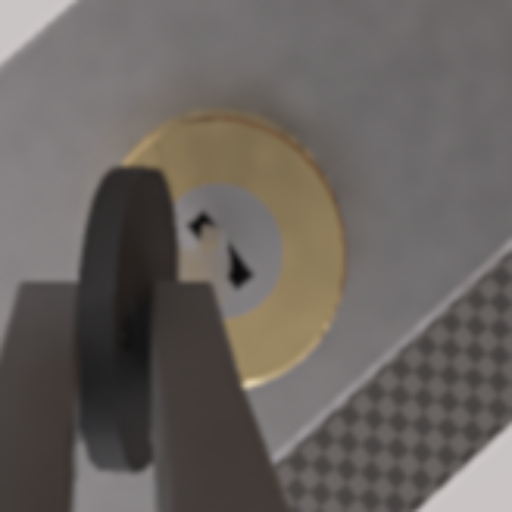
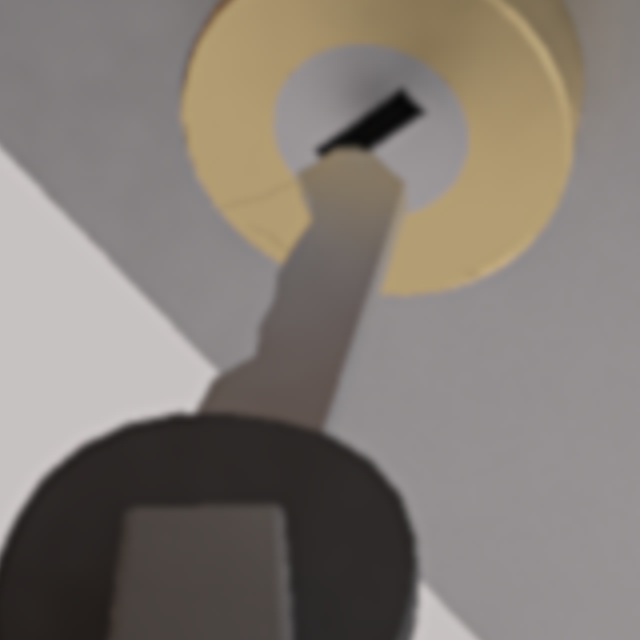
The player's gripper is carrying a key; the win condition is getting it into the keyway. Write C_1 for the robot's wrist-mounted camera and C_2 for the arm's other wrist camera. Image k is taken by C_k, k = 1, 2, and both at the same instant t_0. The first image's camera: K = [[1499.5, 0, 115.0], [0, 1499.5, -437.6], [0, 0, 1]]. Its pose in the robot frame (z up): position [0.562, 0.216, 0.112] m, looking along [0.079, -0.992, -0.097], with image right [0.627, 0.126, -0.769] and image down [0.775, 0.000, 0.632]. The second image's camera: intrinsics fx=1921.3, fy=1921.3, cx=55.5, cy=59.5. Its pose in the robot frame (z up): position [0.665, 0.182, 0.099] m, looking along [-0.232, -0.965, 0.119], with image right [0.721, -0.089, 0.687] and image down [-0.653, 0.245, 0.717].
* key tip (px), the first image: (219, 257)
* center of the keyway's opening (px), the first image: (220, 250)
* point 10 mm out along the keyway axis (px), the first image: (218, 267)
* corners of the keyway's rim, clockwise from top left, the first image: (186, 225), (204, 209), (254, 275), (236, 291)
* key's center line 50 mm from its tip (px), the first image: (97, 333)
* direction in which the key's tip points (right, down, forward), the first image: [0.27, 0.30, 0.92]
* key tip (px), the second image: (356, 162)
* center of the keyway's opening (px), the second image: (369, 131)
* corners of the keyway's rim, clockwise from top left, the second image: (312, 149), (402, 85), (427, 112), (336, 175)
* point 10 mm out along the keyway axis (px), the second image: (343, 199)
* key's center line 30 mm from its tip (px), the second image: (243, 474)
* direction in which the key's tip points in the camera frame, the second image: [0.34, -0.60, 0.72]
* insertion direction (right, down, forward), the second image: [0.32, -0.44, 0.84]
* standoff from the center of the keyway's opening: 4.6 mm
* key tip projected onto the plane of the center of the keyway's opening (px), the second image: (368, 132)
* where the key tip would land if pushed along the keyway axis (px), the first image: (219, 249)

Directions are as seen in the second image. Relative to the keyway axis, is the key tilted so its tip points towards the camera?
yes

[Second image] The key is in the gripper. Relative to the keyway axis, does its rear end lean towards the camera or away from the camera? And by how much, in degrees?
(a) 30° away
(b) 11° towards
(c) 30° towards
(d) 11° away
d

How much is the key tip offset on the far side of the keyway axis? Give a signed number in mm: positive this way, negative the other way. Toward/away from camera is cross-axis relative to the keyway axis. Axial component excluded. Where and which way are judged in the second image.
0.1

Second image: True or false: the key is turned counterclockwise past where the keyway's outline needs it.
False
